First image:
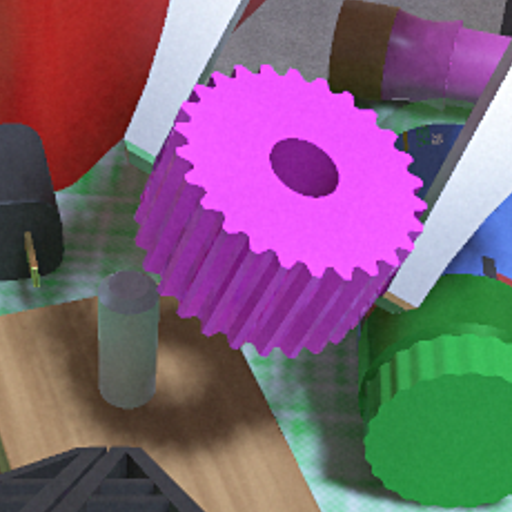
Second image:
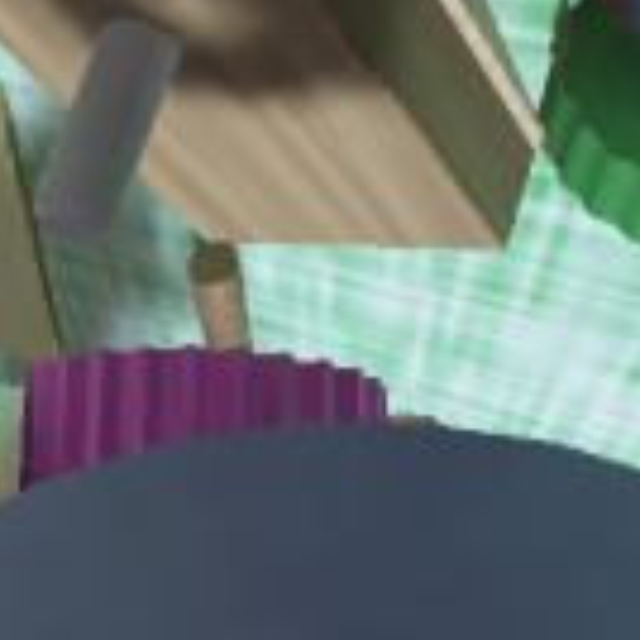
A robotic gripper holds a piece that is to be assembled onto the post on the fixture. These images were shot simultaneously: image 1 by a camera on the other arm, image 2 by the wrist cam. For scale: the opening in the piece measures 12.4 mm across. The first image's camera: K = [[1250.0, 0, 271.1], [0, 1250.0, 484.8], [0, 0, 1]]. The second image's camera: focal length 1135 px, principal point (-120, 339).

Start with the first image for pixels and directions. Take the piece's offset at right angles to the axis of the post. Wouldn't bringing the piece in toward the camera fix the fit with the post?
No
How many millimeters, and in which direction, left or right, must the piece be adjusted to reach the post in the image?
22.5 mm, left
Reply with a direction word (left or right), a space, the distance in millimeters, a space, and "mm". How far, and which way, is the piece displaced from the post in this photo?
right 22.5 mm
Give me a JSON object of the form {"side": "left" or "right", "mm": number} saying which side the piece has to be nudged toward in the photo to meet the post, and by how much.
{"side": "left", "mm": 22.5}
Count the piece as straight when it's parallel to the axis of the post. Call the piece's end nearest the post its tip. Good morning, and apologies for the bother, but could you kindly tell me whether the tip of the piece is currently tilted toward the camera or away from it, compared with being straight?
Away
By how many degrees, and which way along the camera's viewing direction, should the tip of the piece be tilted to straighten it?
6° toward the camera
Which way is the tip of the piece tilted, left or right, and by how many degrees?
Left, 16 degrees
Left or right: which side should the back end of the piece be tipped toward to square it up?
Left
